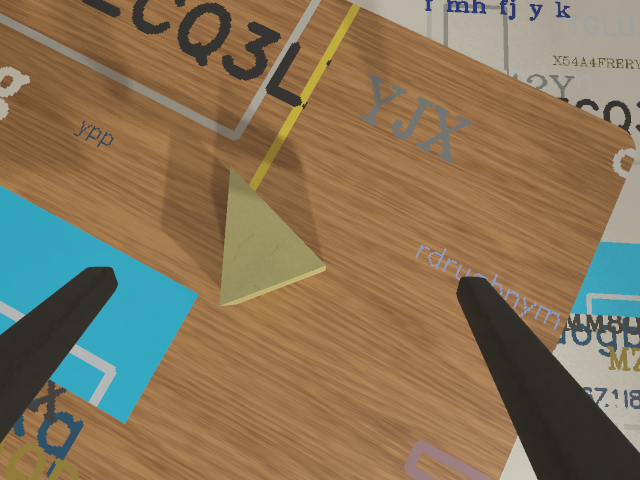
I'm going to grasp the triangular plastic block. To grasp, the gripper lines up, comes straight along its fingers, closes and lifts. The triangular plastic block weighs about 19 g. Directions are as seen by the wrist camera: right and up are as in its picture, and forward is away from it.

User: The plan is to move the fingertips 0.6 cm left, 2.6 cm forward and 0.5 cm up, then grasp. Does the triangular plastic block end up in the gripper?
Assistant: Yes

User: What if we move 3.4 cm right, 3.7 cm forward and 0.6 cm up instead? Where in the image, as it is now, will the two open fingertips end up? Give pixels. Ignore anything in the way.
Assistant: (256, 252) and (510, 259)

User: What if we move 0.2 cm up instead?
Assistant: (115, 268) and (458, 278)

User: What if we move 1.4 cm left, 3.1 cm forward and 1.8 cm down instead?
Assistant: (123, 316) and (387, 323)

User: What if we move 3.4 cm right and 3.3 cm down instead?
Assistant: (233, 393) and (576, 403)
